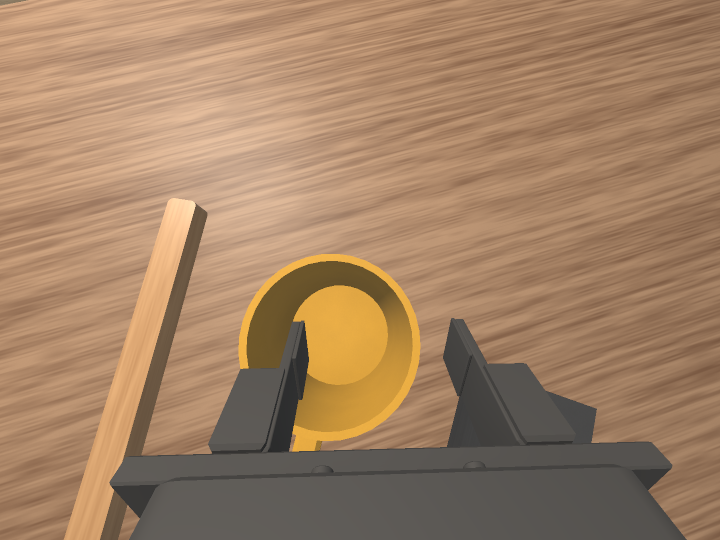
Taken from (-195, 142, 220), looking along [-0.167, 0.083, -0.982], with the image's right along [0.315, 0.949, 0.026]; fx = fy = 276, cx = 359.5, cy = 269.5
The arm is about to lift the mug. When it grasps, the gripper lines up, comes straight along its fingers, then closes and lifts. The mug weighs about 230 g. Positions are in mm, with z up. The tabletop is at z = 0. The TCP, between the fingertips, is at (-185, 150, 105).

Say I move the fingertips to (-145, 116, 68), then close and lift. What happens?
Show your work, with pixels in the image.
Open fingertips: (276, 436) and (389, 433)
Their height above the table: 68 mm
Way in: clear.
The fingers overlap it by 22 mm from their tips.
Width at the pads: 24 mm
Once gripped, the pads press on it head-on.
Weight: about 230 g
Center of mass: (334, 345)
The pads can hold that.
Answer: It's held firmly, and lifts cleanly.

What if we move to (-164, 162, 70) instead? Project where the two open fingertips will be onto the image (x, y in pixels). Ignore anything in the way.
(353, 368) and (462, 365)

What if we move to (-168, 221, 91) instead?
(471, 324) and (591, 322)
